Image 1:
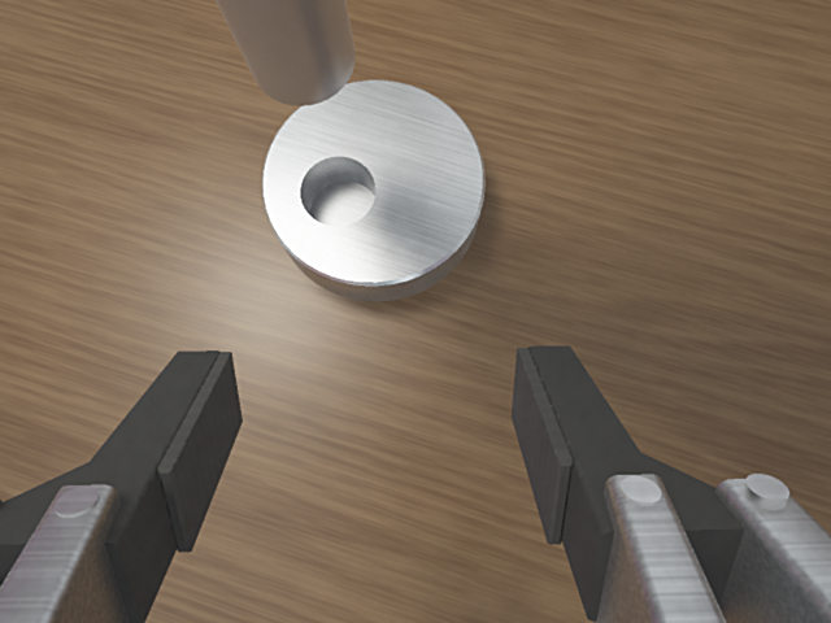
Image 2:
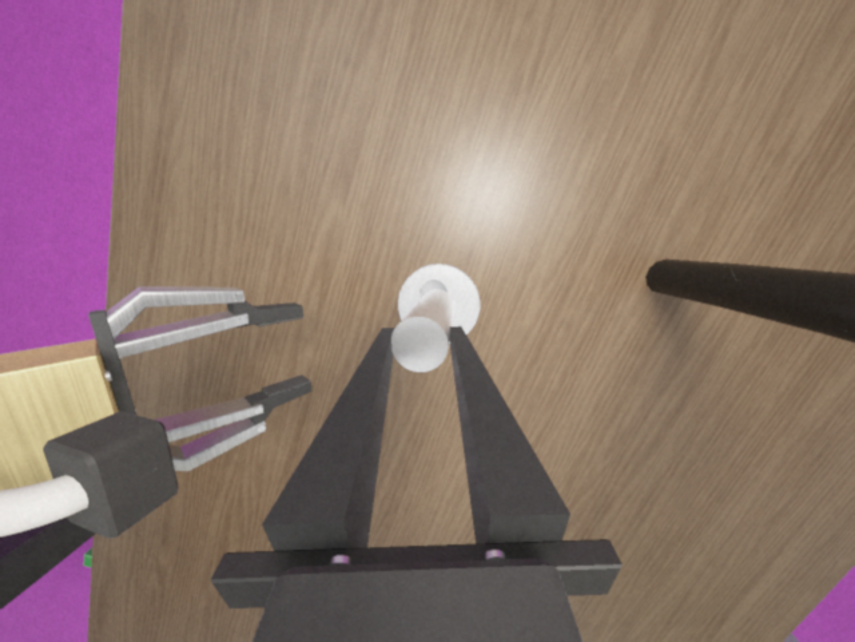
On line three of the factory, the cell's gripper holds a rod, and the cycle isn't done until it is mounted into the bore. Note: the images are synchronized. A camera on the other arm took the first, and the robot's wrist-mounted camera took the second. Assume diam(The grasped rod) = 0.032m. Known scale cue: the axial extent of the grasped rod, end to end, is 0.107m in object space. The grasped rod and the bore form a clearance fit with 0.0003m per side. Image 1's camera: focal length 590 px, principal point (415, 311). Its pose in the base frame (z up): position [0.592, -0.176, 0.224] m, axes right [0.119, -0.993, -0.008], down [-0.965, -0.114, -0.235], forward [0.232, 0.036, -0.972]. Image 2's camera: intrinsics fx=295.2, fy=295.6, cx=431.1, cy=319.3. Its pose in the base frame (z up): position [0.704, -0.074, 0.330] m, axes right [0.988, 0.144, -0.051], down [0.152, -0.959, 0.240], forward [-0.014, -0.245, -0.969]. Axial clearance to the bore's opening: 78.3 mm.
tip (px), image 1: (302, 57)
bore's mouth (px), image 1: (337, 190)
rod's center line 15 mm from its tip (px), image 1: (292, 25)
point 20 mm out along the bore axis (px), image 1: (330, 169)
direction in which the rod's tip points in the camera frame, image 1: [0.01, 0.17, 0.98]
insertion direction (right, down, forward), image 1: [0.01, 0.23, 0.97]
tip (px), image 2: (437, 307)
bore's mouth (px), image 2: (433, 293)
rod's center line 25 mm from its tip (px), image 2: (434, 313)
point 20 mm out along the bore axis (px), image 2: (432, 296)
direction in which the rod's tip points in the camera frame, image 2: [0.11, -0.24, 0.97]
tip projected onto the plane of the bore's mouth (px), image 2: (439, 293)
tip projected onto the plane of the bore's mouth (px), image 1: (337, 175)
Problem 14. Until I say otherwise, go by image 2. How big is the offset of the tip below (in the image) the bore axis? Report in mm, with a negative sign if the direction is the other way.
+0.1
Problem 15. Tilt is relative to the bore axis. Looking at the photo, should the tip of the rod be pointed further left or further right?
It should be pointed further left.
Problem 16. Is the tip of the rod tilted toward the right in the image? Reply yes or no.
yes
